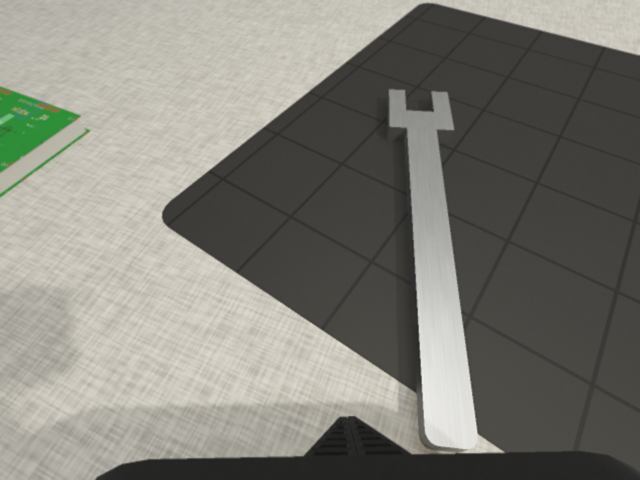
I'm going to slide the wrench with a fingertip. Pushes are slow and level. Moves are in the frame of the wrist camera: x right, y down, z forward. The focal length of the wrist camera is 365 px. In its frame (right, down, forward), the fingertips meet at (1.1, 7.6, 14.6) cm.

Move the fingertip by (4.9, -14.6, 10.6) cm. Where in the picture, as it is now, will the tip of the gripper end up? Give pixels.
(406, 138)

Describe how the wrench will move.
It slides along with almost no turn.

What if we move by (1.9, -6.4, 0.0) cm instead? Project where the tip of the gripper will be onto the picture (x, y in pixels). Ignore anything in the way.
(395, 269)
